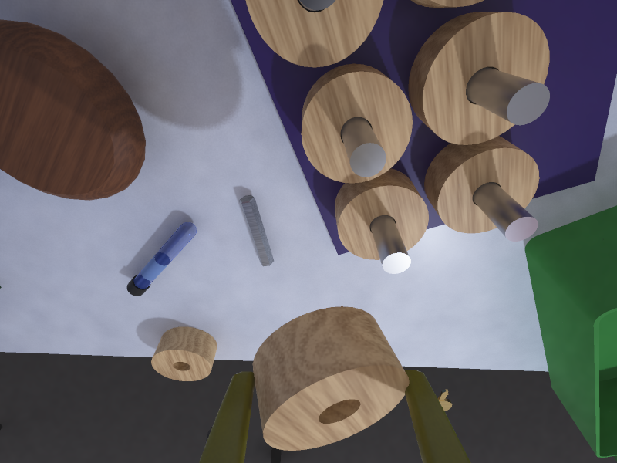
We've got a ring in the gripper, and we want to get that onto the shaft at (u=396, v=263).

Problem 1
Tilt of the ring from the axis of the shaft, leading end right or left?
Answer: Left

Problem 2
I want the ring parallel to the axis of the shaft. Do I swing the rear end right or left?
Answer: Left

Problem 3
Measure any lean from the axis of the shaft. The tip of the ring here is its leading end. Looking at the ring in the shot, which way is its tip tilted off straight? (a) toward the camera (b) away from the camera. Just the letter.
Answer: a

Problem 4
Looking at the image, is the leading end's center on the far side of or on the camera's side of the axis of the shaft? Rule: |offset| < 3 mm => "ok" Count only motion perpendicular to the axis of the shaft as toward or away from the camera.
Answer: ok

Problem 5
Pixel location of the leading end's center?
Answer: [318, 351]

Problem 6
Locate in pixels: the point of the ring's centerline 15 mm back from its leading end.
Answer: [332, 392]

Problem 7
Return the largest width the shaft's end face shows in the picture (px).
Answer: 29

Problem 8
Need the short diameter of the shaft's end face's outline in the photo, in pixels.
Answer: 20

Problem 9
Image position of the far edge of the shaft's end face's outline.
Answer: [397, 273]

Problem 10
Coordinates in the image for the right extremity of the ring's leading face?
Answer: [377, 326]

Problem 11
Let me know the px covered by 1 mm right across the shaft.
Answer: 2.3

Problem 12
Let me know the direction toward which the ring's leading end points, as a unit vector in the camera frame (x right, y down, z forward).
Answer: [-0.29, -0.57, 0.77]

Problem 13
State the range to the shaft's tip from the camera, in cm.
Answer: 14.0 cm

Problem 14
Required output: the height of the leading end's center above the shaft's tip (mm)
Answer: 37.3

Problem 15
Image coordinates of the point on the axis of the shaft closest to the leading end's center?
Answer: [422, 336]

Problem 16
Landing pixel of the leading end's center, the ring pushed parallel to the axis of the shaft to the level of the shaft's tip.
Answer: [315, 277]
